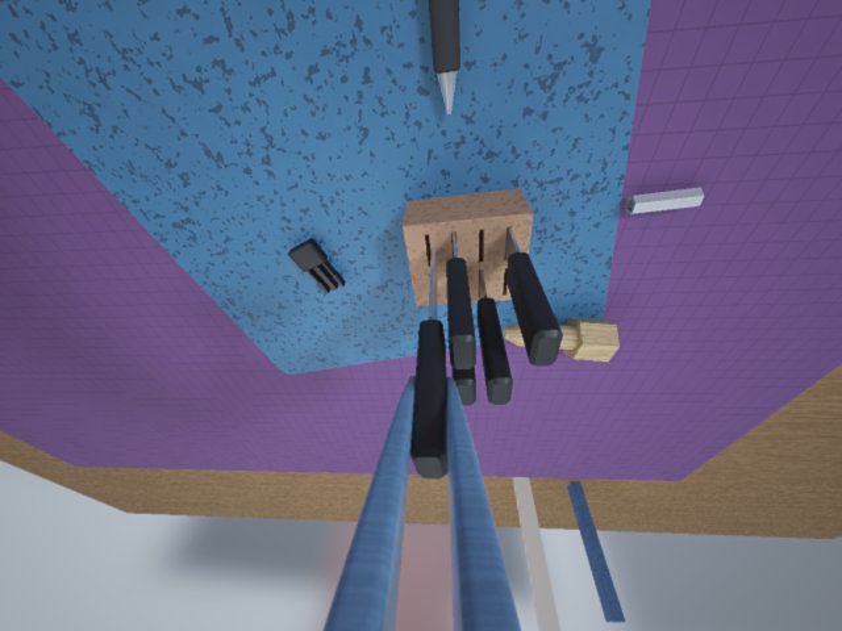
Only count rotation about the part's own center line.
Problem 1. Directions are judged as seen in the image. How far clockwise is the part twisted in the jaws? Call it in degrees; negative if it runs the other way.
-7
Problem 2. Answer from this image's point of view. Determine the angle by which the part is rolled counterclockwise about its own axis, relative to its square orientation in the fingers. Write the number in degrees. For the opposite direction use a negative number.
7
